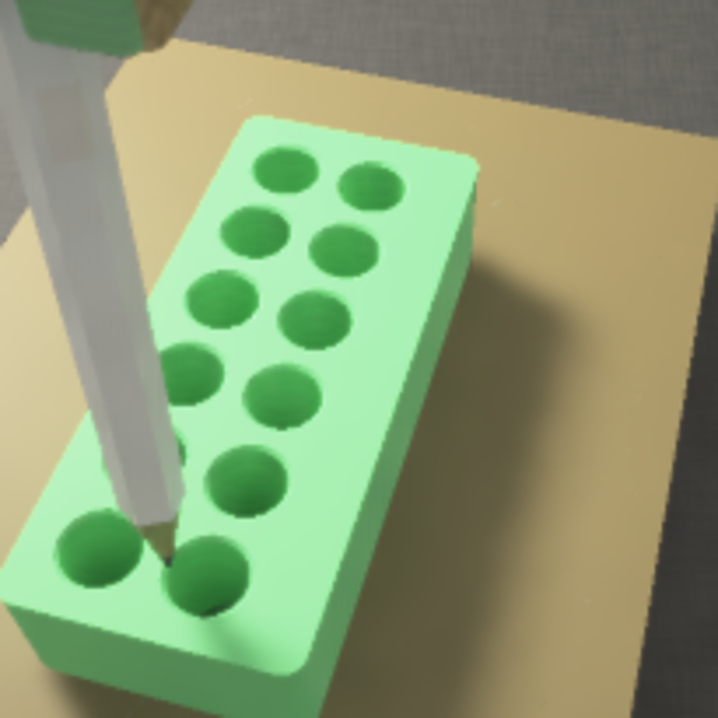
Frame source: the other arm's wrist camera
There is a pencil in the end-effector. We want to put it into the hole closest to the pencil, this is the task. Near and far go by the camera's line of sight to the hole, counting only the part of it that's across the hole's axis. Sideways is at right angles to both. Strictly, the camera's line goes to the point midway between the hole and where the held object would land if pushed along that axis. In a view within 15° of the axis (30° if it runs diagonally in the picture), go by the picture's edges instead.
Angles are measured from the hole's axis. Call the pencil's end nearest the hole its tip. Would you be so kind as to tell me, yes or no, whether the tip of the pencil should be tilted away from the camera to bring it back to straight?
Yes

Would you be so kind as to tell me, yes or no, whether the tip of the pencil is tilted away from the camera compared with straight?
No

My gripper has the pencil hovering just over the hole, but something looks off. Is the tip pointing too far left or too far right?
Too far left.

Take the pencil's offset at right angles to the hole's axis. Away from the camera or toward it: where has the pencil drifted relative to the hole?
Away from it

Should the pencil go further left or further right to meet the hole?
right

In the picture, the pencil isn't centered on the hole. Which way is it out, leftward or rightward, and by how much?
Leftward, 5.1 mm
